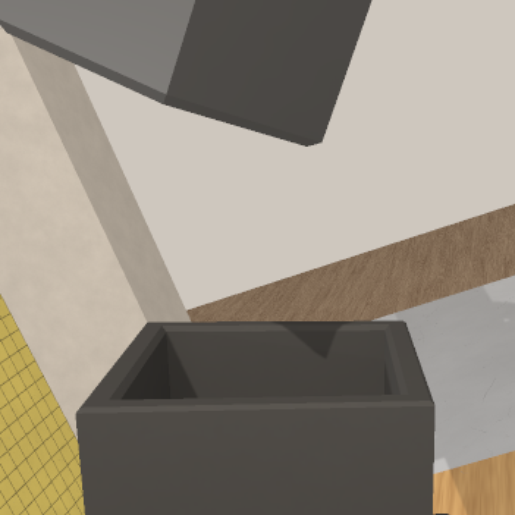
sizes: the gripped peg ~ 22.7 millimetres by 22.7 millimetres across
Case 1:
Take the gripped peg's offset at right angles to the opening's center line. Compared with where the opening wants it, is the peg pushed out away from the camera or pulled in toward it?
Pushed out
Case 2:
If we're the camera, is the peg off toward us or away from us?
away from us
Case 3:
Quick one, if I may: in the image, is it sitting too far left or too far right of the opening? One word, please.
left
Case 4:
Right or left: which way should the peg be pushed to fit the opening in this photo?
It should be pushed to the right.
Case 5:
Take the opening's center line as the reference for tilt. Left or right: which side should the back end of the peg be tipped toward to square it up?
Left
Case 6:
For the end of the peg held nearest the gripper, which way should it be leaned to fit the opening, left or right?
left
